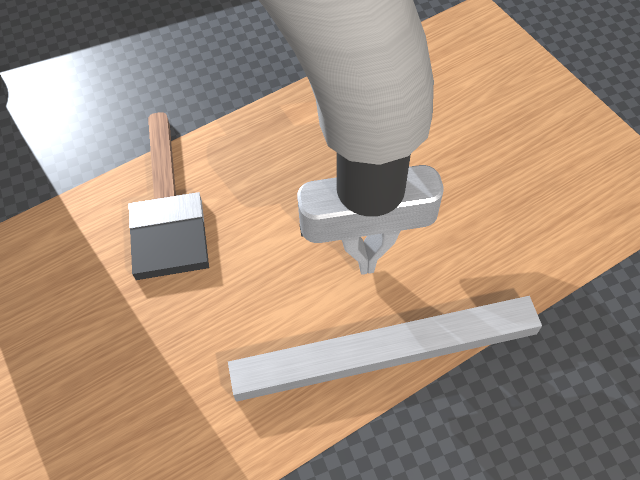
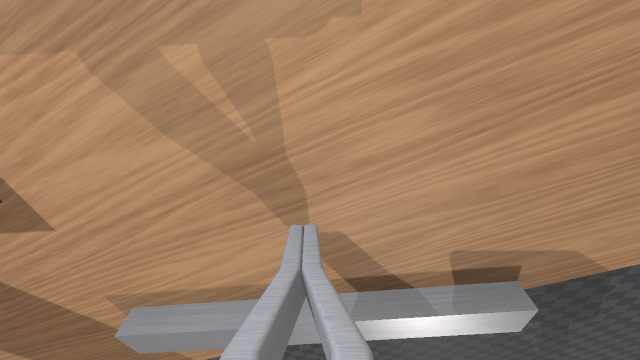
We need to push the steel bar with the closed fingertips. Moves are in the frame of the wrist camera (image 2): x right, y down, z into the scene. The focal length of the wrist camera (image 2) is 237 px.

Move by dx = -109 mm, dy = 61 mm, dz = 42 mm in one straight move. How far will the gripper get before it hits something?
About 112 mm

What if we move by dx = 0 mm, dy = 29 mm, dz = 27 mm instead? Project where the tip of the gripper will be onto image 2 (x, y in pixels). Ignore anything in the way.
(308, 281)
